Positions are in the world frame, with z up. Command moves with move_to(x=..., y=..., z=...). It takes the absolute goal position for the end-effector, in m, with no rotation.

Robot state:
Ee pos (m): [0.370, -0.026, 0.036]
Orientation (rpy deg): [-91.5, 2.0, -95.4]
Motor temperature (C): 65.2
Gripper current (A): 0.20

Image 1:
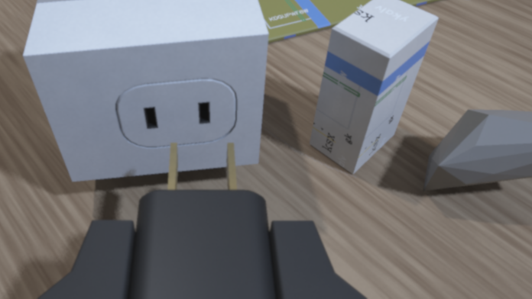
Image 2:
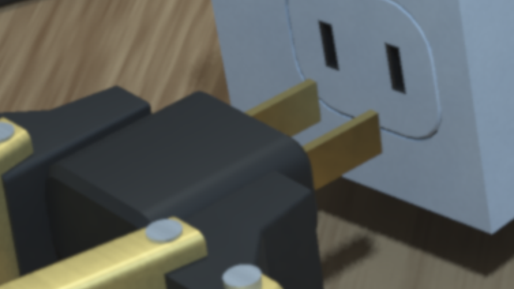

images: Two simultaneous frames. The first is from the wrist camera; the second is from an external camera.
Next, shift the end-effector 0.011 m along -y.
move_to(x=0.370, y=-0.037, z=0.036)
